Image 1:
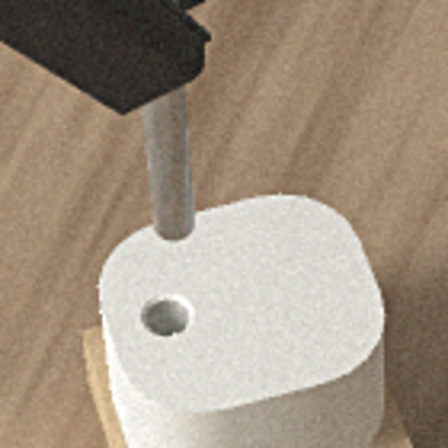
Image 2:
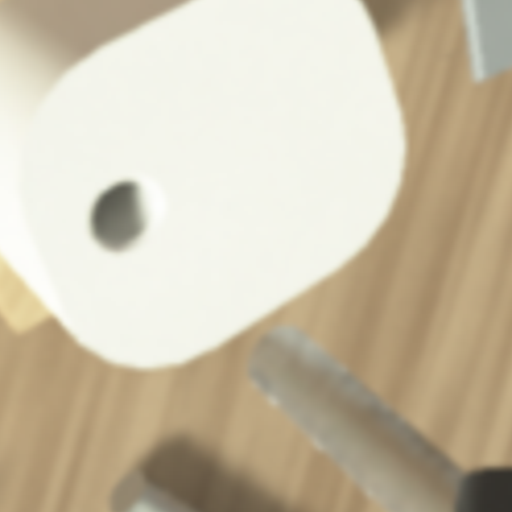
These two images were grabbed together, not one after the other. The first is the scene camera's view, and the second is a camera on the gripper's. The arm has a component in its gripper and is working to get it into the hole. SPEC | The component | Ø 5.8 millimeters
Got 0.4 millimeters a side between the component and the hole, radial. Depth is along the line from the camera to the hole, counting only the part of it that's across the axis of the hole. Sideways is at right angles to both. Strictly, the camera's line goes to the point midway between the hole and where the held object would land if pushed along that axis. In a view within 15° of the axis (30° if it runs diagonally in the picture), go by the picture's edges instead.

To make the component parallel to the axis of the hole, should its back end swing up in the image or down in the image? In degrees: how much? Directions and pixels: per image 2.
0°
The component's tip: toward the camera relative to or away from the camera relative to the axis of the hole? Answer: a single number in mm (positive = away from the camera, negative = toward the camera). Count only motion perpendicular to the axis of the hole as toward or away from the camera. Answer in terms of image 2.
5
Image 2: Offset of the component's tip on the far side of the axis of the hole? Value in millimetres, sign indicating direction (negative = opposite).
5
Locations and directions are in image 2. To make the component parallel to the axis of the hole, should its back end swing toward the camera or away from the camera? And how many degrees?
0°
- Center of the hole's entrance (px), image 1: [167, 315]
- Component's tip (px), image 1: [174, 224]
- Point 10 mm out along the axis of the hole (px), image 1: [163, 273]
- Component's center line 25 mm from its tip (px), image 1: [164, 106]
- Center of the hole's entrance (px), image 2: [126, 214]
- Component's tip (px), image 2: [278, 358]
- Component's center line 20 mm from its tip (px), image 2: [403, 471]
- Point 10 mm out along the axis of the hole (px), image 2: [169, 252]
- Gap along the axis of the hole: 26 mm
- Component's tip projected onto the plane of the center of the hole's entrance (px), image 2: [152, 244]
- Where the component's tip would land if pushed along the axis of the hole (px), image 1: [184, 336]
